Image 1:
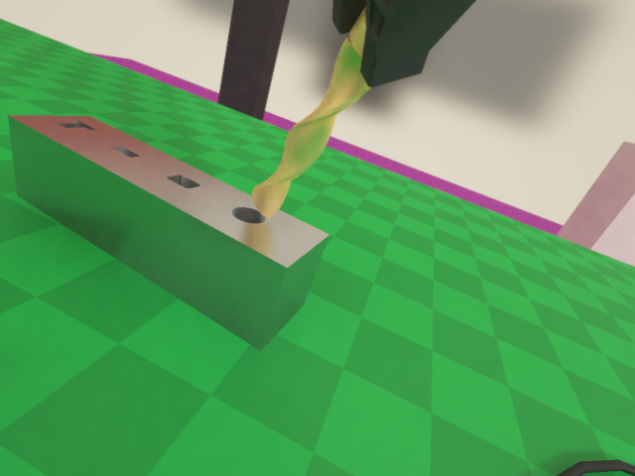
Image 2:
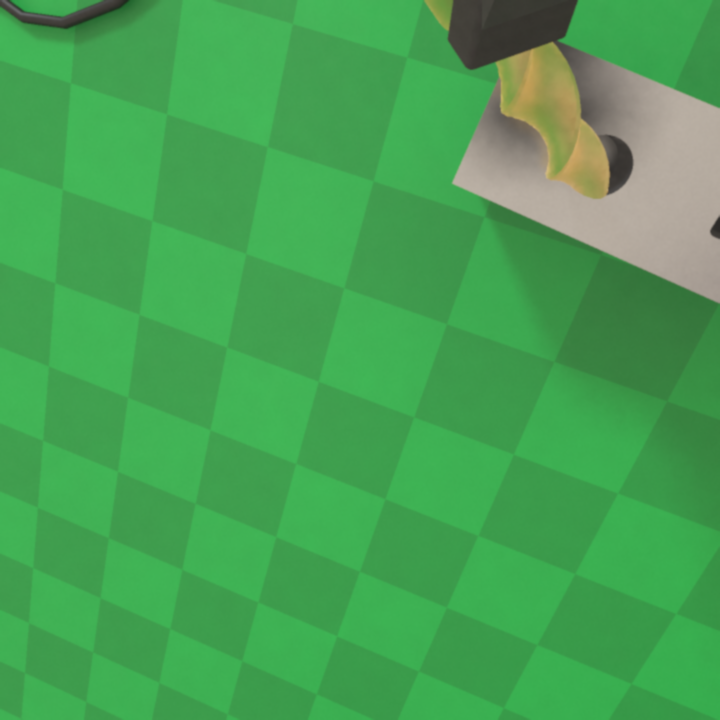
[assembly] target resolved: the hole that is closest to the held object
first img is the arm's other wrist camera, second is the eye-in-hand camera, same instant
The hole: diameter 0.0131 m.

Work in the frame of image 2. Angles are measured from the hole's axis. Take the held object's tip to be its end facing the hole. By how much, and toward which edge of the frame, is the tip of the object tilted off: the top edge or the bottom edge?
24° toward the bottom edge
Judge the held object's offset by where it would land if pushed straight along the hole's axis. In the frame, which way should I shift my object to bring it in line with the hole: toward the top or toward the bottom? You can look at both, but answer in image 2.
top
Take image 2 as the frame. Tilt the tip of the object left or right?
Left
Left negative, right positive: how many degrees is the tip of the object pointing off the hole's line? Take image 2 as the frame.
16°
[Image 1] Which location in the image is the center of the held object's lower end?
[261, 205]
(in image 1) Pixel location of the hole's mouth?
[249, 215]
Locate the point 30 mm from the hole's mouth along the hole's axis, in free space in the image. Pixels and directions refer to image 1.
[266, 139]
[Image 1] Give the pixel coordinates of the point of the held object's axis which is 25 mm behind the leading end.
[289, 164]
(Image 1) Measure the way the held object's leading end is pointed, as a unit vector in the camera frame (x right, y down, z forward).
[-0.50, 0.48, 0.72]
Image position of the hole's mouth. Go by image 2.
[601, 166]
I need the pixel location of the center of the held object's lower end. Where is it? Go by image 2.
[584, 180]
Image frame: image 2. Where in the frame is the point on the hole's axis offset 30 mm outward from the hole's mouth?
[615, 177]
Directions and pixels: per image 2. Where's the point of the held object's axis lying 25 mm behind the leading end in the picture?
[558, 133]
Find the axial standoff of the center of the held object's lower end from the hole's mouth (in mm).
4.1
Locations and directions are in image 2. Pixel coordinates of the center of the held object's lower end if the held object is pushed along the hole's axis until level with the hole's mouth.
[583, 179]
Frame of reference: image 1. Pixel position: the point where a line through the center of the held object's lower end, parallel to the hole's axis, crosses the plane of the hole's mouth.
[259, 215]
